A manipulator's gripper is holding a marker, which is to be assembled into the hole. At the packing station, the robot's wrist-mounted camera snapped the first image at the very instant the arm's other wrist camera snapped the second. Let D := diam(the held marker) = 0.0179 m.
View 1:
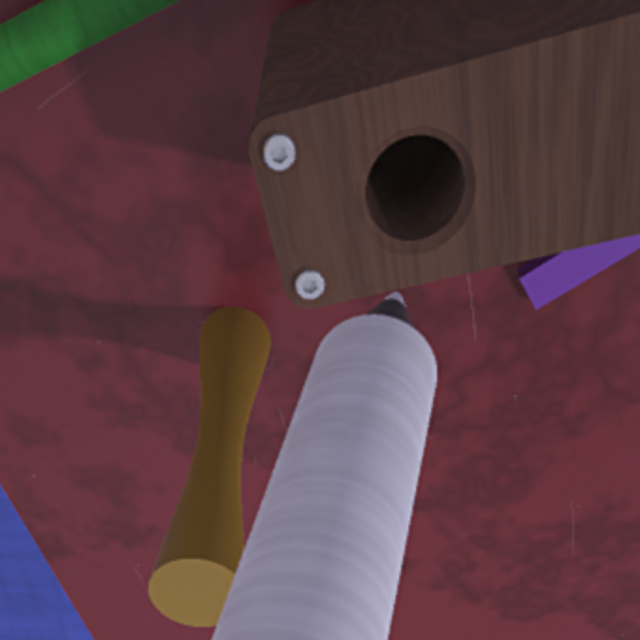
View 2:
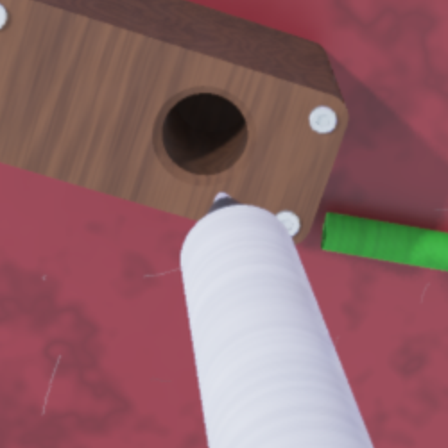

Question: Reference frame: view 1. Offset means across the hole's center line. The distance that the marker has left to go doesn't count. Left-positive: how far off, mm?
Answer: 5.0 mm
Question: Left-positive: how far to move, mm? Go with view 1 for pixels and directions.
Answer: -5.0 mm
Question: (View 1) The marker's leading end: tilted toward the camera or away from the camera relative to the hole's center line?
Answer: Away
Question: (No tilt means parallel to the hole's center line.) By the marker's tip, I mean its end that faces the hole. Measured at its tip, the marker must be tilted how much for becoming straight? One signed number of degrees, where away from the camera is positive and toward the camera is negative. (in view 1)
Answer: -2°
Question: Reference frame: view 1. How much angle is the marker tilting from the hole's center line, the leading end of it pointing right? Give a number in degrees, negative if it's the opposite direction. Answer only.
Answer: 10
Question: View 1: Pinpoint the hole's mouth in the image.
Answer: (415, 194)
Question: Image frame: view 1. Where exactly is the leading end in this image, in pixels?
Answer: (395, 297)
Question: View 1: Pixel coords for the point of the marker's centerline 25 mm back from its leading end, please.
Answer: (372, 382)
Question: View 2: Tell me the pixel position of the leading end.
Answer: (221, 197)
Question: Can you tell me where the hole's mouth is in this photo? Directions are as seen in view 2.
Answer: (204, 136)
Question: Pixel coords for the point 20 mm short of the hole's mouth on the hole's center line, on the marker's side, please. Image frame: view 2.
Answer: (199, 164)
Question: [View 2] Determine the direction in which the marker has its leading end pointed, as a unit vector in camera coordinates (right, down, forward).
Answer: [-0.20, -0.30, 0.93]
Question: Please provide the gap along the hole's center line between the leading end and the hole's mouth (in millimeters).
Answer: 35.7
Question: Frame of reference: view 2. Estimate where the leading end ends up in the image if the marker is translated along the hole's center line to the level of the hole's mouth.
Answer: (227, 142)
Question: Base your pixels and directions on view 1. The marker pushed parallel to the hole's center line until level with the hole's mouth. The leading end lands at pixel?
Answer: (388, 202)
